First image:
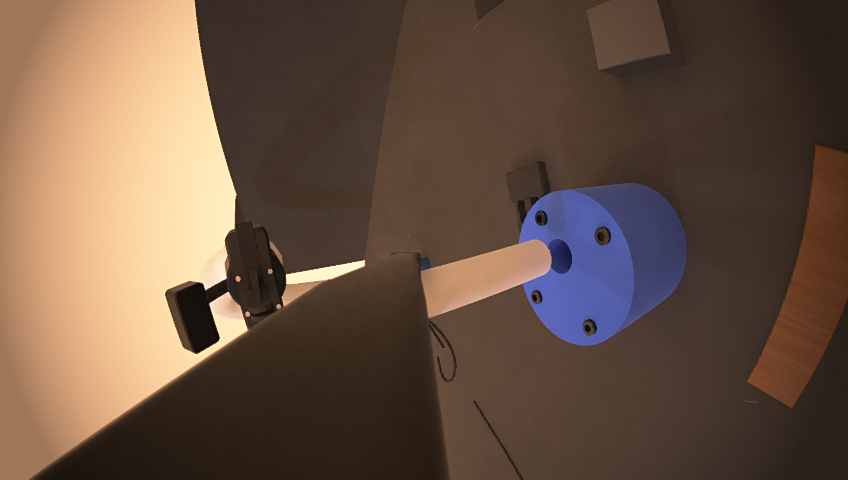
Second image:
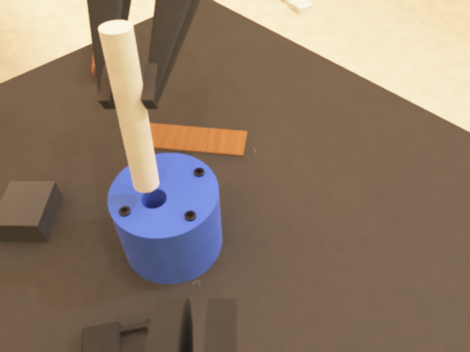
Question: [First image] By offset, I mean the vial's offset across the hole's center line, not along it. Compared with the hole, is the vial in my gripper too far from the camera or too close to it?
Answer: It's too close to the camera.
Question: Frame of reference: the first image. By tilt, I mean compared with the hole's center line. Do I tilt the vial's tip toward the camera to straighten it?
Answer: Yes.
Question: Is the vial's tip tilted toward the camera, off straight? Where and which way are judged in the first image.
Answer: No.
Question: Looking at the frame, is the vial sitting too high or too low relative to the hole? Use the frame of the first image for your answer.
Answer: Too high
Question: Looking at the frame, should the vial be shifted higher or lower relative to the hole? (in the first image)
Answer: Lower
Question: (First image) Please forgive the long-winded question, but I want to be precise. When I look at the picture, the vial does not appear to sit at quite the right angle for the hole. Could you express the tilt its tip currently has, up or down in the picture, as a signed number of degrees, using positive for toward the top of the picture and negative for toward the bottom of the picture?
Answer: +3°
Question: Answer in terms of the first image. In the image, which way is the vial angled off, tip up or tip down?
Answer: Tip up
